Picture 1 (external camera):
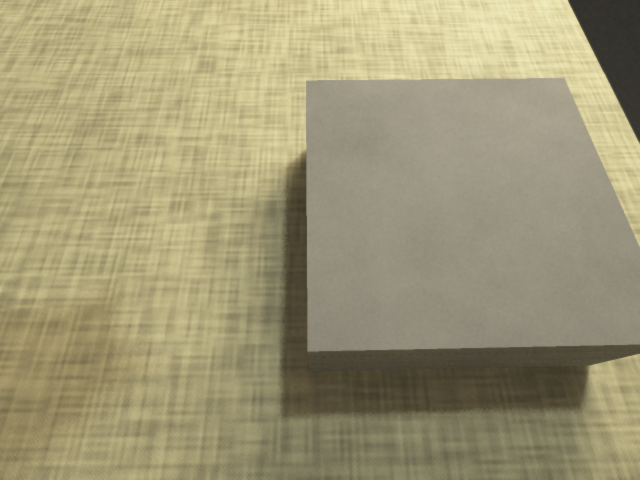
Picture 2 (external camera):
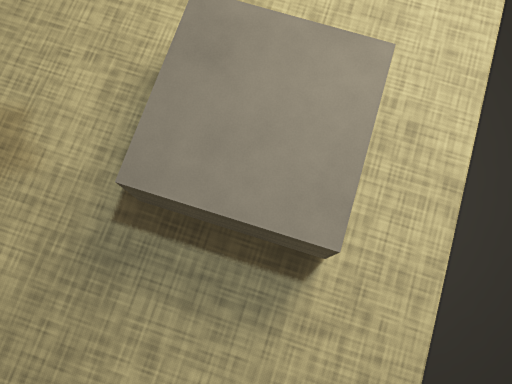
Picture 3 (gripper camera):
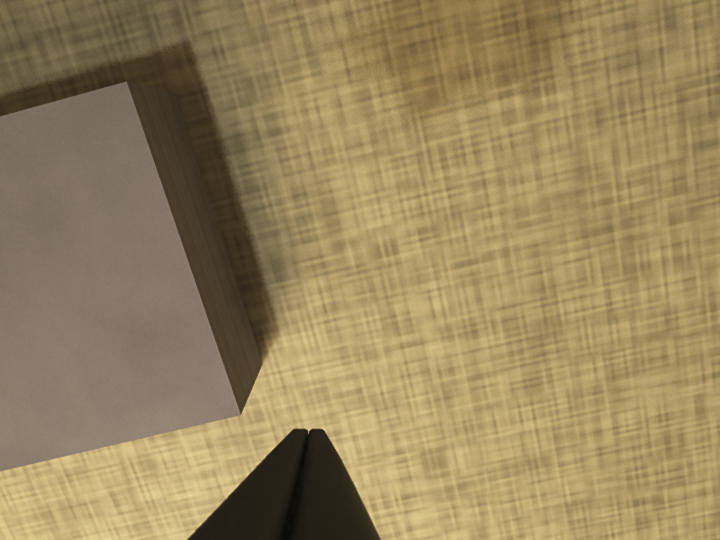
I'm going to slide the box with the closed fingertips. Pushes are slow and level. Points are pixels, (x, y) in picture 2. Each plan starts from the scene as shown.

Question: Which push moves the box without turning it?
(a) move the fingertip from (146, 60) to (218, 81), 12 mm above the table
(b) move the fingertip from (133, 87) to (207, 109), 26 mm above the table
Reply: (b)
